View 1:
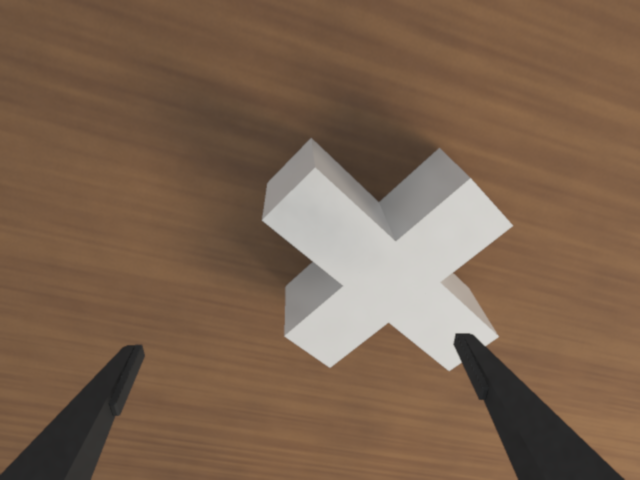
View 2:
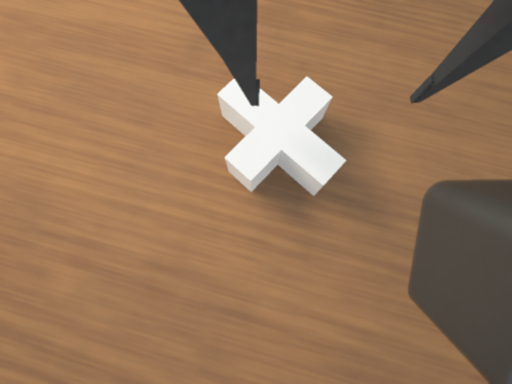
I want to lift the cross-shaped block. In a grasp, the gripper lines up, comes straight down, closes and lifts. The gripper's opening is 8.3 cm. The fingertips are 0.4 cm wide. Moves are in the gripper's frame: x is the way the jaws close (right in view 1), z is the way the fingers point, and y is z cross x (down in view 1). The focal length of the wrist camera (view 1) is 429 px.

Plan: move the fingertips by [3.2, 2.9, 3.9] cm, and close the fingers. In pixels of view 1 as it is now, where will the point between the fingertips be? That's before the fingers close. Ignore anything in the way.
[384, 327]

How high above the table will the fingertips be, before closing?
1.1 cm

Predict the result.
It slips out as the fingers close.
